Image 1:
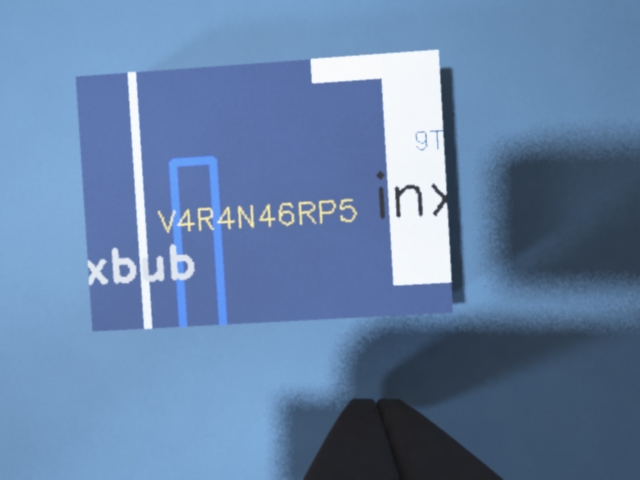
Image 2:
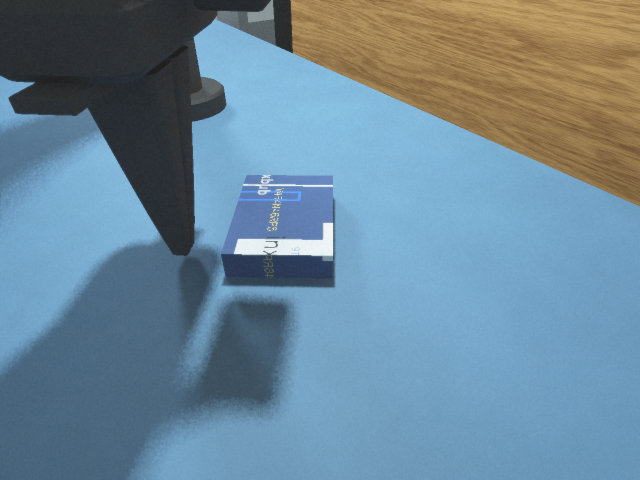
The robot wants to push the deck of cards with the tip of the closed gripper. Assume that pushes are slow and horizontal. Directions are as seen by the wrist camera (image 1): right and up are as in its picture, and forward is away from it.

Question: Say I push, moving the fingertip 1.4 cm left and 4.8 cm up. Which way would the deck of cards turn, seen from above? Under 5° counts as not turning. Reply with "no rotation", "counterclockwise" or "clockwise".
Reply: counterclockwise

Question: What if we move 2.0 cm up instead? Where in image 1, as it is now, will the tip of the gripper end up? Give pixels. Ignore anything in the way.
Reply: (375, 342)

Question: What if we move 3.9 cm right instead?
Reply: (517, 414)
